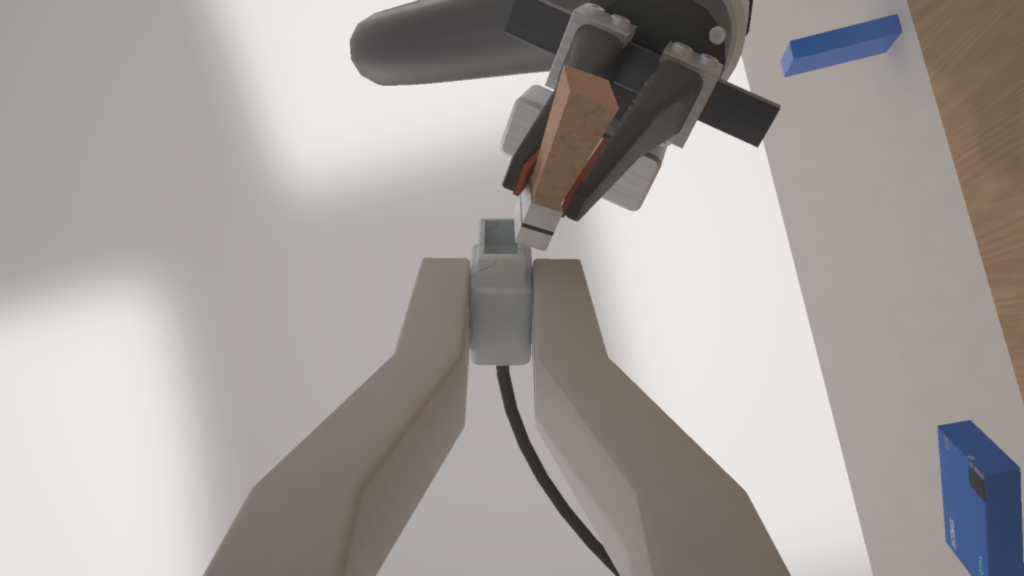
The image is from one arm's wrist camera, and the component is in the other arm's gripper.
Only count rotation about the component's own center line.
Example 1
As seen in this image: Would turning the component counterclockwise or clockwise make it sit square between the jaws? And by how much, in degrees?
Clockwise, 19 deg

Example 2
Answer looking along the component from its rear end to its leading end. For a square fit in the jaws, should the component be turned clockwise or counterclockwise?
Clockwise

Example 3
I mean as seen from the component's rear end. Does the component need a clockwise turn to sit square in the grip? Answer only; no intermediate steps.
Yes

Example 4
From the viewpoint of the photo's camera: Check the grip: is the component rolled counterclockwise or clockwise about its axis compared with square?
Counterclockwise
